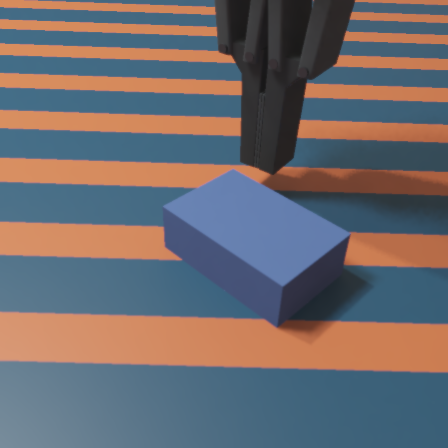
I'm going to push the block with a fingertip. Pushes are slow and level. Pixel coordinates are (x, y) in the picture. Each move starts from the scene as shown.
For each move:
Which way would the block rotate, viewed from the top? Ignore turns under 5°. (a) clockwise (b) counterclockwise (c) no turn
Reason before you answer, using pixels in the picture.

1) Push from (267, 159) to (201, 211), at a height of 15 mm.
Center of mass: (252, 240)
Looking along the push, its line passes 29 mm right of the center of mass.
Pushing on the right turns it counterclockwise.
Answer: b

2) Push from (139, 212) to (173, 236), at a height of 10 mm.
Center of mass: (252, 240)
Looking along the push, its line passes 22 mm right of the center of mass.
Pushing on the right turns it counterclockwise.
Answer: b

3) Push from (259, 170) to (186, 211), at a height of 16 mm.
Center of mass: (252, 240)
Looking along the push, its line passes 33 mm right of the center of mass.
Pushing on the right turns it counterclockwise.
Answer: b

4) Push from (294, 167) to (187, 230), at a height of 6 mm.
Center of mass: (252, 240)
Looking along the push, its line passes 30 mm right of the center of mass.
Pushing on the right turns it counterclockwise.
Answer: b

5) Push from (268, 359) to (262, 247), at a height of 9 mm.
Center of mass: (252, 240)
Looking along the push, its line passes 5 mm right of the center of mass.
Pushing on the right turns it counterclockwise.
Answer: b
